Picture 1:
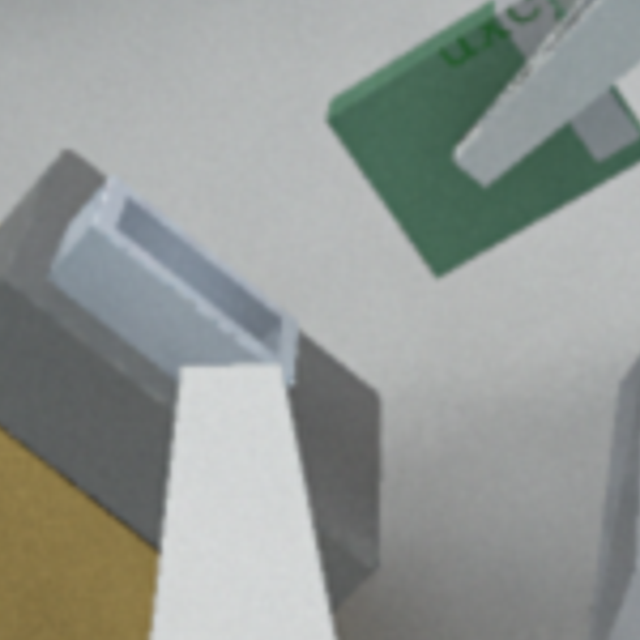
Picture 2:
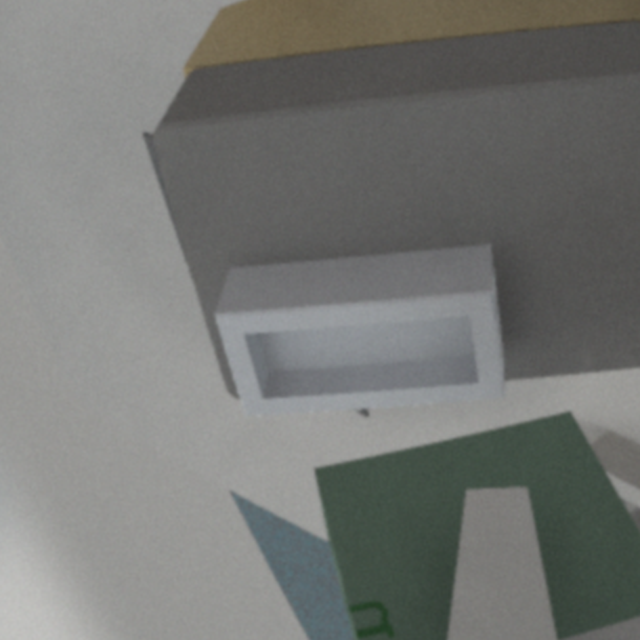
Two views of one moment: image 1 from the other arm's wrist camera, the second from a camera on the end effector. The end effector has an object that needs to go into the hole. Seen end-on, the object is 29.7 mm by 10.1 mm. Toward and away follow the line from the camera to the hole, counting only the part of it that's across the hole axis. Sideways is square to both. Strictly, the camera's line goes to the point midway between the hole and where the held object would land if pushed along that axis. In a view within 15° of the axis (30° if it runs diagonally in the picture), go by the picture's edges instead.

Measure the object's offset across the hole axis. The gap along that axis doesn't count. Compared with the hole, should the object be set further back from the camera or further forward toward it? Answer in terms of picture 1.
Further forward
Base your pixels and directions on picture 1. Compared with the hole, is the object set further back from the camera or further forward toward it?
Further back
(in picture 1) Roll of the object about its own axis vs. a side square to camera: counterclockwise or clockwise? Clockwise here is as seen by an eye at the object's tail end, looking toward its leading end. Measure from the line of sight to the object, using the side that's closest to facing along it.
Counterclockwise
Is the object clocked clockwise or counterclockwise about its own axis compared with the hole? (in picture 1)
Clockwise
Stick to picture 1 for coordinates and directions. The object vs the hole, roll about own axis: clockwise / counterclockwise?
Clockwise
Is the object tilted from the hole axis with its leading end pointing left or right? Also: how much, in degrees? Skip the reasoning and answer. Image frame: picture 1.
Left, 15 degrees
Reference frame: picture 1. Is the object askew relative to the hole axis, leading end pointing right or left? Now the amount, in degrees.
Left, 15 degrees
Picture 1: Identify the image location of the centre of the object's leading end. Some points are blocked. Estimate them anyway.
(382, 188)
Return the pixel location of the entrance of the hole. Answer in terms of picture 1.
(201, 274)
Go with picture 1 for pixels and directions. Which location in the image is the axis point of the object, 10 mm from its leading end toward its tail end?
(437, 155)
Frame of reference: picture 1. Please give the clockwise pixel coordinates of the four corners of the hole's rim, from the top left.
(127, 195), (282, 318), (277, 356), (115, 228)
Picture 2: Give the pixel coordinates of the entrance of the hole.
(361, 359)
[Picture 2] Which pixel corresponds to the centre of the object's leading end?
(447, 471)
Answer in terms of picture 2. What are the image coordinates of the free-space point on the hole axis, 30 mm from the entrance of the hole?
(342, 519)
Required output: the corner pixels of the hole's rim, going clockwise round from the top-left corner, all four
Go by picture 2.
(243, 333), (470, 315), (478, 383), (262, 399)
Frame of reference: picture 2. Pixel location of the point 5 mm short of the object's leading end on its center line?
(459, 501)
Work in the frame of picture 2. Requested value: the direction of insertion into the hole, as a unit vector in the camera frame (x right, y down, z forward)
[0.01, -0.51, 0.86]
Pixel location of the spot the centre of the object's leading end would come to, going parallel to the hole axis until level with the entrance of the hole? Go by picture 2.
(449, 325)
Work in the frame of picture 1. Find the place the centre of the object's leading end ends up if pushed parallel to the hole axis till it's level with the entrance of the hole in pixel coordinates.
(267, 311)
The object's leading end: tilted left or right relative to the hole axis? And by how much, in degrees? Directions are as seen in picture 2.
Left, 16 degrees
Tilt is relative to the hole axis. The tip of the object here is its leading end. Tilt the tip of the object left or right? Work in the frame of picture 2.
Right
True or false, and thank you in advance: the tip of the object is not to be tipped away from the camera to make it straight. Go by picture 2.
True
